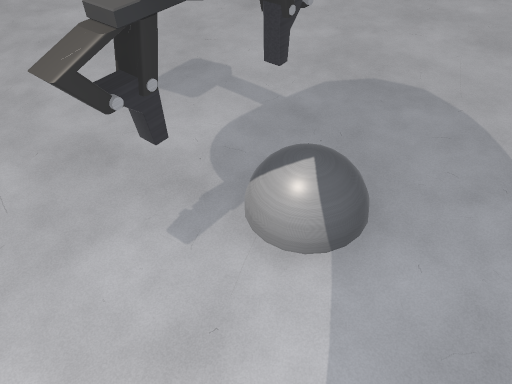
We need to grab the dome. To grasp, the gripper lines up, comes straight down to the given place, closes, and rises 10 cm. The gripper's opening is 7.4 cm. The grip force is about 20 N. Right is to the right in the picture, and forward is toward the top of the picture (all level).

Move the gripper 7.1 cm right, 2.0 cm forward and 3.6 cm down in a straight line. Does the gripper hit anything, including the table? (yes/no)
yes
